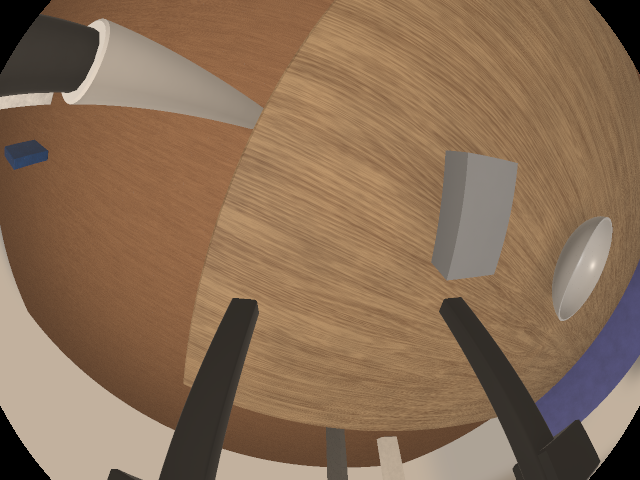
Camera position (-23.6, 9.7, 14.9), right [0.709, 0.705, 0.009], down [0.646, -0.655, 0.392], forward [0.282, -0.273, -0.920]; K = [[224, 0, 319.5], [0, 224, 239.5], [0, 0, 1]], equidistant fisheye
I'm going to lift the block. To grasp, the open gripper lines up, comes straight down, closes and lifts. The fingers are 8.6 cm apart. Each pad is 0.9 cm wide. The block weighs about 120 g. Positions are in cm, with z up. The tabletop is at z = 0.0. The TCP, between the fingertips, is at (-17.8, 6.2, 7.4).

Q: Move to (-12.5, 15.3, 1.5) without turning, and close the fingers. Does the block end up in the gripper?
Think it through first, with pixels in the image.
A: Open fingertips: (429, 212) and (510, 220)
Their height above the table: 1.5 cm
Way in: clear.
The fingers overlap it by 1.3 cm from their tips.
Width at the pads: 5.0 cm
Once gripped, the pads press on it head-on.
Weight: about 120 g
Center of mass: (475, 215), 0.1 cm horizontally from the middle of where it's gripped
The pads can hold that.
Answer: Yes

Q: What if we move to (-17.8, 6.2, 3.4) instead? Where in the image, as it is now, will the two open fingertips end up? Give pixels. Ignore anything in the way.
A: (273, 262) and (412, 265)

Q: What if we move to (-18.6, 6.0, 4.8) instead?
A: (255, 269) and (410, 272)

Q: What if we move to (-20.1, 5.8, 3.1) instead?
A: (241, 241) and (385, 245)

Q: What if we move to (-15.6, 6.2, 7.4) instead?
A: (296, 331) and (455, 323)
